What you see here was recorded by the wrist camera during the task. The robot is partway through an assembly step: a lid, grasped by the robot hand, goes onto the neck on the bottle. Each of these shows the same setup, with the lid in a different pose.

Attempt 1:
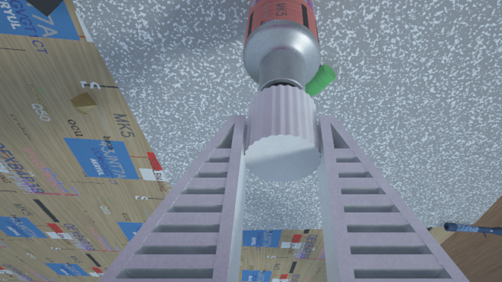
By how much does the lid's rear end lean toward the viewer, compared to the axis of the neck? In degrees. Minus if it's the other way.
0

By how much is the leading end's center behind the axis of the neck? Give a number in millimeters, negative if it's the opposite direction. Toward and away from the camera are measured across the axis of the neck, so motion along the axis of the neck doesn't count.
0
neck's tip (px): [282, 97]
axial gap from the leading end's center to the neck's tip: 8 mm

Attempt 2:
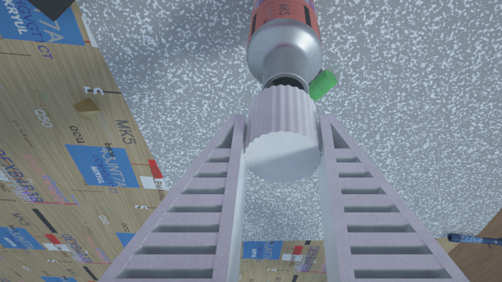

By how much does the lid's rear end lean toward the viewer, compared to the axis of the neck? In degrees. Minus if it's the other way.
0

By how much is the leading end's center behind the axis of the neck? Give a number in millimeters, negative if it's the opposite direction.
2
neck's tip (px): [285, 93]
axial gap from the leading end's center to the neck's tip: 9 mm

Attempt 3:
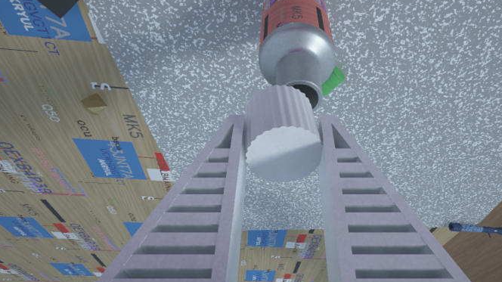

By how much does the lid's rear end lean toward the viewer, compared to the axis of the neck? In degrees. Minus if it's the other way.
7

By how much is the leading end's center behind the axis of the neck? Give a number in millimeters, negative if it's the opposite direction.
-1
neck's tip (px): [299, 99]
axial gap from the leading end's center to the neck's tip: 8 mm

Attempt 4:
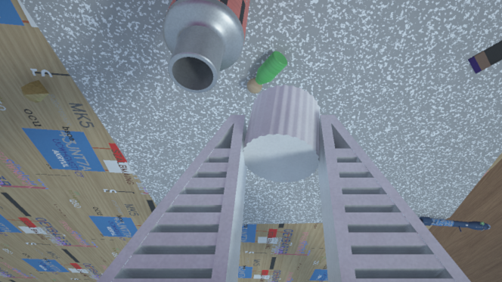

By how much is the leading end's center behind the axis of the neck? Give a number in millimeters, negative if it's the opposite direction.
1
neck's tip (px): [192, 74]
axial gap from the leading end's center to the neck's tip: 12 mm

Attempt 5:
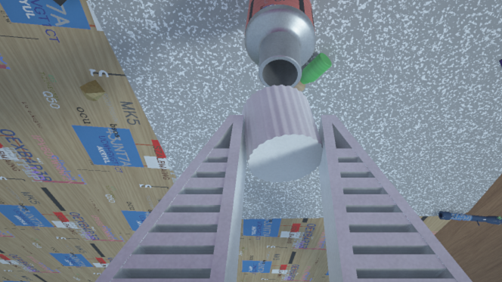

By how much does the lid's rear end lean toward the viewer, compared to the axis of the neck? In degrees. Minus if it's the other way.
0

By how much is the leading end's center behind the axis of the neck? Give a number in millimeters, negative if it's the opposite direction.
-2
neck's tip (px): [280, 74]
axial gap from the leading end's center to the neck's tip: 24 mm
